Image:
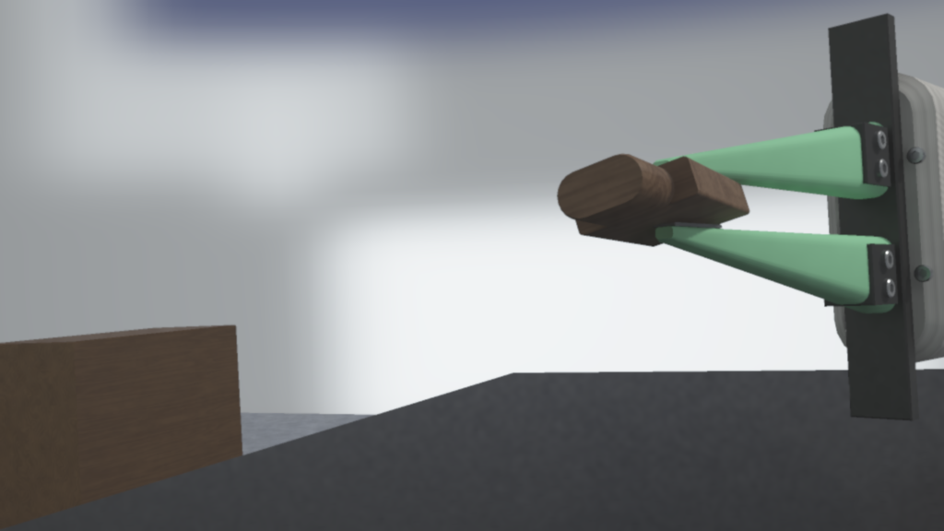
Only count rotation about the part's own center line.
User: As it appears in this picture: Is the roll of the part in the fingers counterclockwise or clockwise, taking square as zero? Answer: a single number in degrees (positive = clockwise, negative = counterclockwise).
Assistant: -15

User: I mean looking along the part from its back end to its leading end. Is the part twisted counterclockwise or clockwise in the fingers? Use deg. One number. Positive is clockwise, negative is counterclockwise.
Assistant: 15

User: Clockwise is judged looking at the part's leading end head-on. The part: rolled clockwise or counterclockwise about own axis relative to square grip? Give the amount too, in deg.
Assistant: 15° counterclockwise

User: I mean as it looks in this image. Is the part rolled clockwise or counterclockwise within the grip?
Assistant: Counterclockwise
